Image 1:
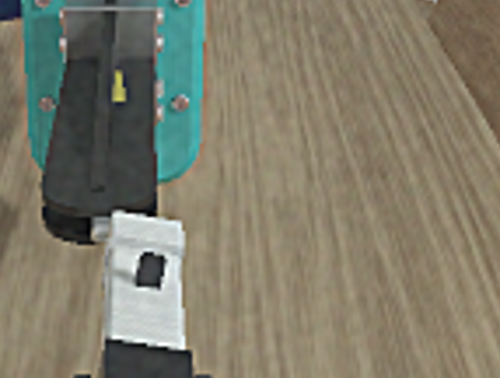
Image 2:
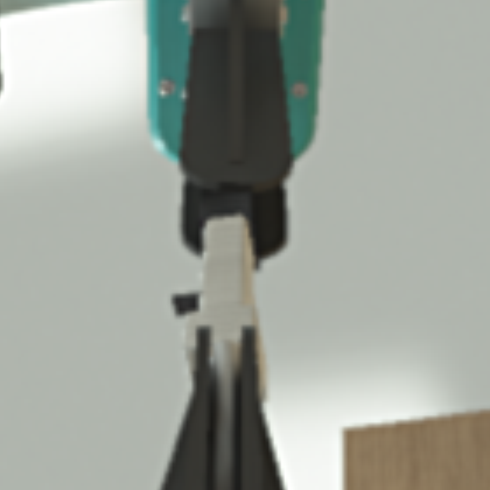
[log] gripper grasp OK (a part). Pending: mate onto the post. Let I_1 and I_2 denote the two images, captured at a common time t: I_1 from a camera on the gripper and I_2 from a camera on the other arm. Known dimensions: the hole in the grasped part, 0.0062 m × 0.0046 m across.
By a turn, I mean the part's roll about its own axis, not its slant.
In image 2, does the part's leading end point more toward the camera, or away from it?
Toward
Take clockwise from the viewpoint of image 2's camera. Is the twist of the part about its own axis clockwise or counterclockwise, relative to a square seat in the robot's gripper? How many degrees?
11 deg counterclockwise
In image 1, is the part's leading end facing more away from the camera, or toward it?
Away
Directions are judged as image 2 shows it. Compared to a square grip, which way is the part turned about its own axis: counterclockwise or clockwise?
Counterclockwise
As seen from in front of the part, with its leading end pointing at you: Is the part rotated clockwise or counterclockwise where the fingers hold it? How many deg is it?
11 deg counterclockwise
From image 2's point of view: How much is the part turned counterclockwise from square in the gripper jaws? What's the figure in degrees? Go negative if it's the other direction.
11
